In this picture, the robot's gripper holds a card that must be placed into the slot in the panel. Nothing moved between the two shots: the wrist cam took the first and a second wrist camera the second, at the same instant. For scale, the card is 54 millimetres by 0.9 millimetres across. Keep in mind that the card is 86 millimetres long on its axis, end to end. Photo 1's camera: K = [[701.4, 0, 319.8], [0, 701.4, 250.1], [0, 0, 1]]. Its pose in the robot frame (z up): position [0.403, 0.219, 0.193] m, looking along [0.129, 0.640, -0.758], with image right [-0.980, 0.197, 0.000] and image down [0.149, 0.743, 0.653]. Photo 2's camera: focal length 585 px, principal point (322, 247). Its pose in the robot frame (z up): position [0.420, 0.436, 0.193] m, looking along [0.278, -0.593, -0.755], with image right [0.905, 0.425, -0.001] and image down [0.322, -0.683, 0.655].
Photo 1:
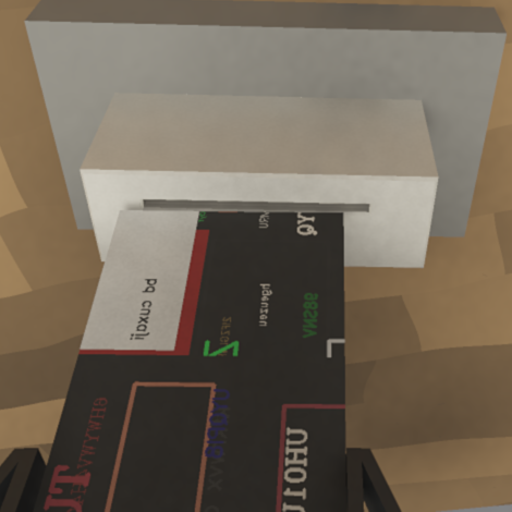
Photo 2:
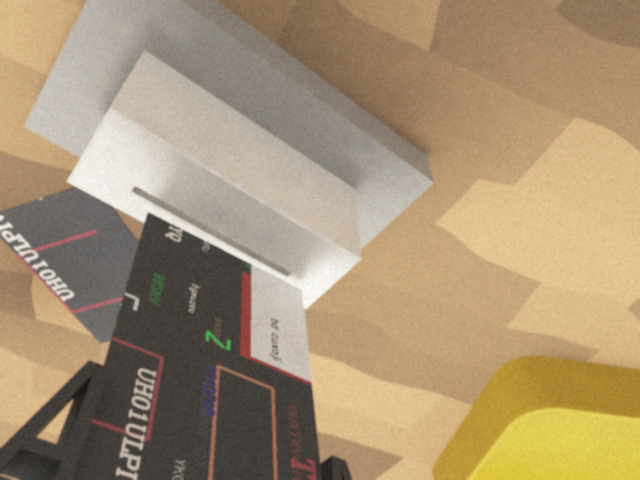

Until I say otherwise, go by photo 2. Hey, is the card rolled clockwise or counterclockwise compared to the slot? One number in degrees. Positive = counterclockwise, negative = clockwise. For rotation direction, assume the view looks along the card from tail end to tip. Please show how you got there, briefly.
Across its tip, its midline runs from (152, 214) to (297, 288)
Matched to the slot, that would run from (153, 212) to (296, 289)
So it's rolled about 2° counterclockwise
Answer: +2
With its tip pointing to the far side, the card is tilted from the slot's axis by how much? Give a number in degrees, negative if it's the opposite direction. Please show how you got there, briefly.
If it were straight, the card would be seen about 42° from end-on
It's seen about 36° from end-on
Its tail end leans 42 - 36 = 6° to the near side, so its tip points to the far side
Answer: +6
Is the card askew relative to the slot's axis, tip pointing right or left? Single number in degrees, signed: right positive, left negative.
-4
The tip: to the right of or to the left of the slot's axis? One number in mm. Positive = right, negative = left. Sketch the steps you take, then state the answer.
Tip at (229, 253), slot at (216, 235)
Gap along the axis ≈ 3.4 mm
Pushed straight in, it lands at (230, 246)
Its miss has a component of 16.1 px right
Scale that way ≈ 3.3 px/mm
Offset = 16.1 / 3.3 = 4.9 mm
Answer: +4.9
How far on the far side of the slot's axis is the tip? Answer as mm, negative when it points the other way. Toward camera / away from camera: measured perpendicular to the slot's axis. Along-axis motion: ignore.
+3.1
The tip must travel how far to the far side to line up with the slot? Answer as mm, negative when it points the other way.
-3.1
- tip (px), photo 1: (231, 212)
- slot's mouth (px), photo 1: (256, 207)
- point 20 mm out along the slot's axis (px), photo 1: (250, 261)
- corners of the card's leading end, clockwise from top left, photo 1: (125, 209), (338, 212), (338, 214), (126, 212)
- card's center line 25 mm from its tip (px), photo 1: (220, 294)
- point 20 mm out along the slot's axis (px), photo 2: (206, 281)
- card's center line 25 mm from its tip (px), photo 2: (225, 307)
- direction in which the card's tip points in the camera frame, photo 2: [-0.09, -0.57, 0.81]
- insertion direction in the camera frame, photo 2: [0.00, -0.66, 0.76]
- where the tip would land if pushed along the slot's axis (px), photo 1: (233, 203)
